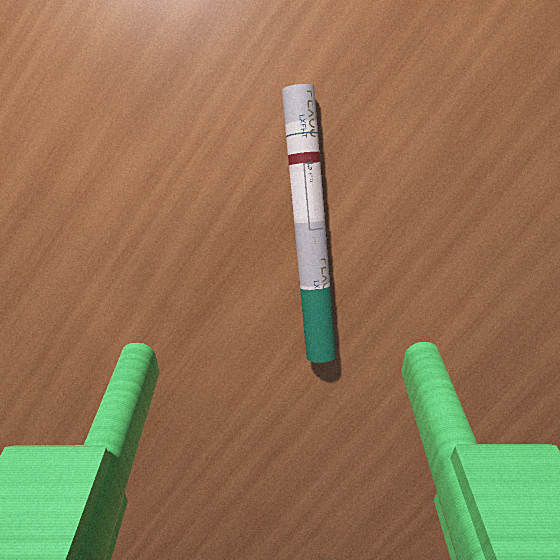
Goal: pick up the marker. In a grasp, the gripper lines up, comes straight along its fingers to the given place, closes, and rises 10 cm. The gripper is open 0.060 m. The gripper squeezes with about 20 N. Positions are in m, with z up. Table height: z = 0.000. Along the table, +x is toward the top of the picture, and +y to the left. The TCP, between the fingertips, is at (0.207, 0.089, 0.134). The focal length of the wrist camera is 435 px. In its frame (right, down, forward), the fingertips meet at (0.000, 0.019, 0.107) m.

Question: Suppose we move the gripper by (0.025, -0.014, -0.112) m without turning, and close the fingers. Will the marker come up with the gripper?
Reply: No

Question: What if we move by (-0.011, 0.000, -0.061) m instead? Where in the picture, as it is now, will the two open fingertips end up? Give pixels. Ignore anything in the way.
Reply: (202, 329) and (357, 328)

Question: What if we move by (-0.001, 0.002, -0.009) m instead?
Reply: (161, 350) and (386, 349)
